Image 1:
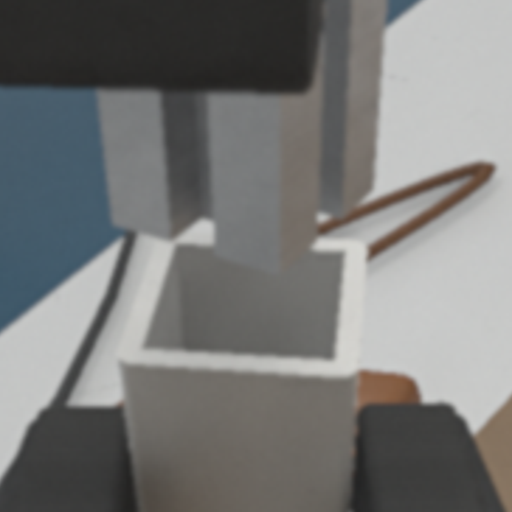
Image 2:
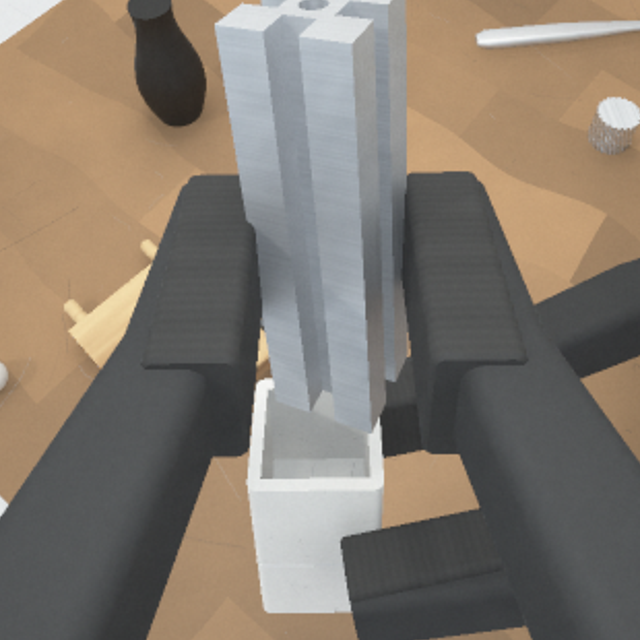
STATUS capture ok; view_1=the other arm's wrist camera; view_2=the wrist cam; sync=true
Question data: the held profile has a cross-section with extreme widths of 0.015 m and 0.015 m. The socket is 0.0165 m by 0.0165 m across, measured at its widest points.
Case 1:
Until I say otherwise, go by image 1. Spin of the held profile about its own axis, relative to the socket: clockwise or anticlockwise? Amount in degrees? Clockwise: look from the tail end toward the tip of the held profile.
25° clockwise

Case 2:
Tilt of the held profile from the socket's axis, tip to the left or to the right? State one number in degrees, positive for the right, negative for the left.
0

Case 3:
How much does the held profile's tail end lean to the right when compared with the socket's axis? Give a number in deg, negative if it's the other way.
0

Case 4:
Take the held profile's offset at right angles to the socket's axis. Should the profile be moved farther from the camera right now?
Yes

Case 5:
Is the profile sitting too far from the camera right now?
No

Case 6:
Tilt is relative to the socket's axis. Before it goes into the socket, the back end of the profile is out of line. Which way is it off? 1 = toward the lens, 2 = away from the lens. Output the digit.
2

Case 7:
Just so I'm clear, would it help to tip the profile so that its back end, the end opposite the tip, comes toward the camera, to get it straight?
Yes

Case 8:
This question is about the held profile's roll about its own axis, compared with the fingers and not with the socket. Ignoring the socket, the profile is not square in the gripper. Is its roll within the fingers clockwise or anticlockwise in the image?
Clockwise
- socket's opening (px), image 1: (249, 297)
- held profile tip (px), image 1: (245, 207)
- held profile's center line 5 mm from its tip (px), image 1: (244, 148)
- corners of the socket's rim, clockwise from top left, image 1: (175, 243), (345, 251), (335, 360), (141, 349)
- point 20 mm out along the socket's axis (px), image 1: (243, 87)
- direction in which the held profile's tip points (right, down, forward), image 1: [0.03, 0.78, 0.63]
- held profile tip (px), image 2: (343, 377)
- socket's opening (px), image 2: (316, 430)
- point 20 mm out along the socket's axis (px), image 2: (312, 344)
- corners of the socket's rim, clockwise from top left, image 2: (267, 388), (365, 387), (370, 477), (260, 479)
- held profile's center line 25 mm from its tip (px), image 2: (333, 252)
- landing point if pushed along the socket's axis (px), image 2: (343, 427)
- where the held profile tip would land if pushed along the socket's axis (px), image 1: (249, 327)

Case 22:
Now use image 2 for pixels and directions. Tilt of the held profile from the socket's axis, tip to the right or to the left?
right

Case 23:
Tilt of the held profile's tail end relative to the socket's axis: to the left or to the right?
left
